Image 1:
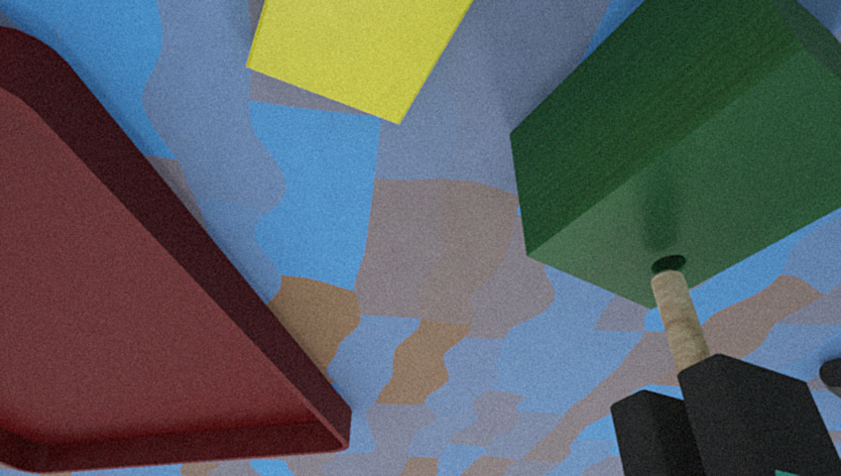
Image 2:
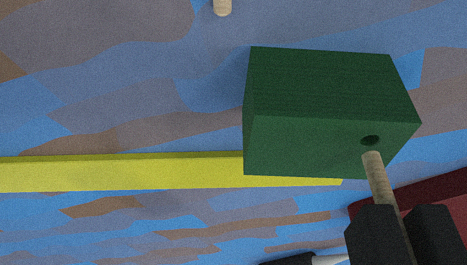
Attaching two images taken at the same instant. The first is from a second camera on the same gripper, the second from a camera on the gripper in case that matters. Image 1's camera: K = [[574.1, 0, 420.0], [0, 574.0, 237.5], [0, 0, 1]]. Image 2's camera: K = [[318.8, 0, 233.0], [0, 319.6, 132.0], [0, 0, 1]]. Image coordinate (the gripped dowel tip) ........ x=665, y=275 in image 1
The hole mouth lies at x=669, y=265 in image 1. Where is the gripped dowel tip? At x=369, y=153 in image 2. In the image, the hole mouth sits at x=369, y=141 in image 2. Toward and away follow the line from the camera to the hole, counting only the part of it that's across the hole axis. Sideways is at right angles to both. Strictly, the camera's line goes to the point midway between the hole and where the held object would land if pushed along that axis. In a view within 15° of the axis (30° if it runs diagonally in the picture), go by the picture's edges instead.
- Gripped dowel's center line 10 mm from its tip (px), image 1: x=682, y=326
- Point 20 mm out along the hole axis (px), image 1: x=704, y=369
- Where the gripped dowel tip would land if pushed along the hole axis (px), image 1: x=661, y=261
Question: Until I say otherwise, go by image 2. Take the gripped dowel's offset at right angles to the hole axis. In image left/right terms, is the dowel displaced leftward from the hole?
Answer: Yes
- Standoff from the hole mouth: 3.0 mm
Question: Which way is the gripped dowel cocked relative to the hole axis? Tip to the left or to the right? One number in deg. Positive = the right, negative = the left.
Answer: 0
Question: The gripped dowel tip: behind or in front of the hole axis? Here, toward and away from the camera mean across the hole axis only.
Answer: Behind
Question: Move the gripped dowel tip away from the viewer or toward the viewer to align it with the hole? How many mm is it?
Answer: 1.9 mm toward
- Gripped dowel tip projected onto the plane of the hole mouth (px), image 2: x=367, y=145
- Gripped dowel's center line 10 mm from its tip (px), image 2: x=378, y=181
